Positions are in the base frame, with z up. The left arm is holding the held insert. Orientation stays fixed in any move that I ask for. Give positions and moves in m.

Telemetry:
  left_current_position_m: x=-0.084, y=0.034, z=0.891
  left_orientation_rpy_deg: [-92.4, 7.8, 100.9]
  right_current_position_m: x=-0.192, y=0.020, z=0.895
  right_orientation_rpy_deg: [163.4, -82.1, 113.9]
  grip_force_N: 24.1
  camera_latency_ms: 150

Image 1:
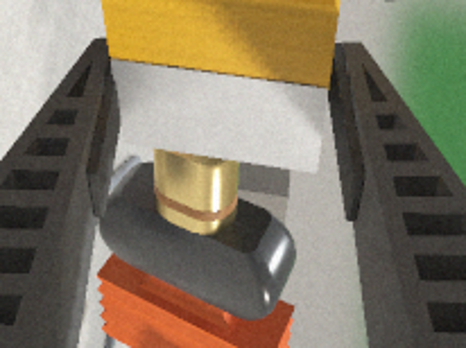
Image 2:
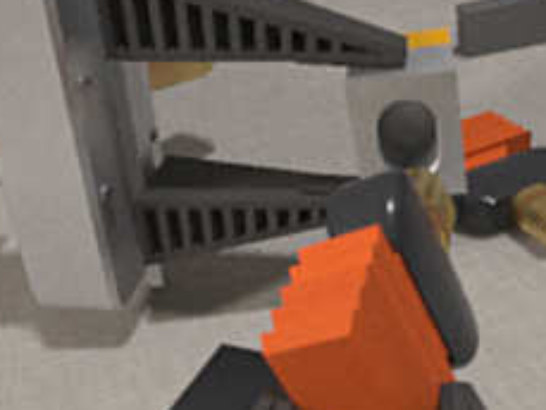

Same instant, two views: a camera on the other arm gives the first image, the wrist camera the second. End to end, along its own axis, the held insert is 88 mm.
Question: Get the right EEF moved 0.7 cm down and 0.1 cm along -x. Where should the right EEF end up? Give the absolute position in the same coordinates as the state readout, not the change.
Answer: x=-0.193, y=0.020, z=0.888
